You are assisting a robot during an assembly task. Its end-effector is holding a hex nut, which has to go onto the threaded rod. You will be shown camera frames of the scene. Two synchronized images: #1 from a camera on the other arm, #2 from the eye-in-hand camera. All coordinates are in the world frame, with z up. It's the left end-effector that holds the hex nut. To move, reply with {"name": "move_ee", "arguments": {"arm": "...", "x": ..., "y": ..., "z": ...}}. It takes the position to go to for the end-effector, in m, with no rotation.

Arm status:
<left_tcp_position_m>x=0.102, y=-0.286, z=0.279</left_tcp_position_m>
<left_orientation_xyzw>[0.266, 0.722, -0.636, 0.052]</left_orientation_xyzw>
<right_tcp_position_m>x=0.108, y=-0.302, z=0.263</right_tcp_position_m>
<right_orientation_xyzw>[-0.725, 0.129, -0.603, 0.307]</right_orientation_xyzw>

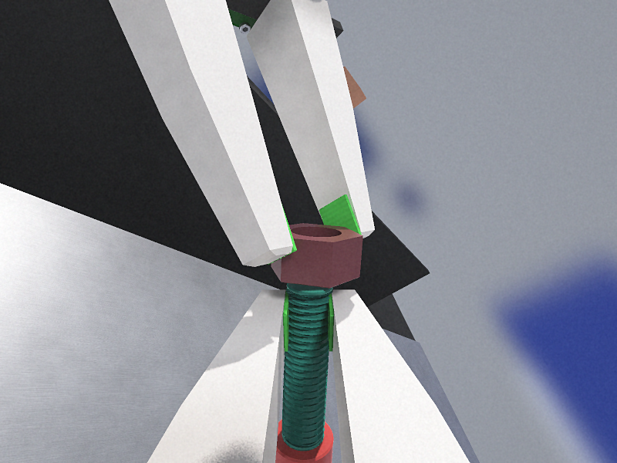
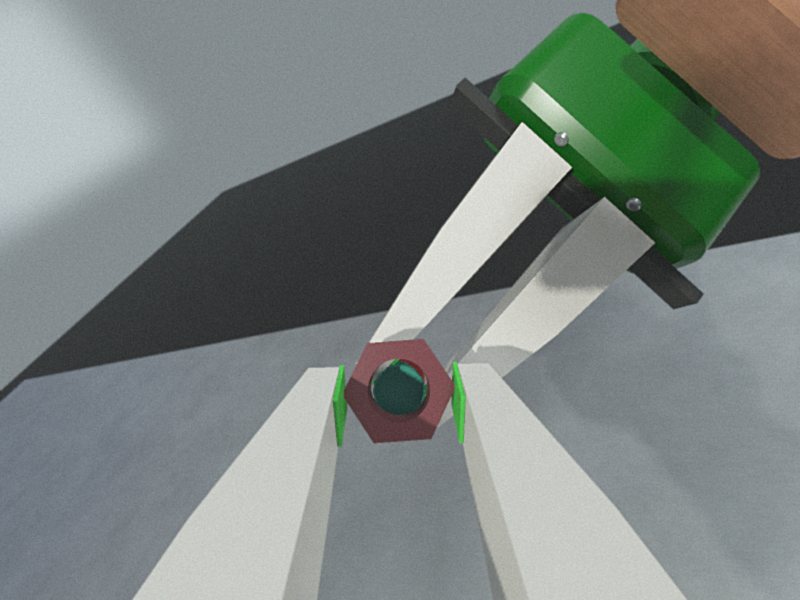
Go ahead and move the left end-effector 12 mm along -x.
{"name": "move_ee", "arguments": {"arm": "left", "x": 0.090, "y": -0.286, "z": 0.279}}
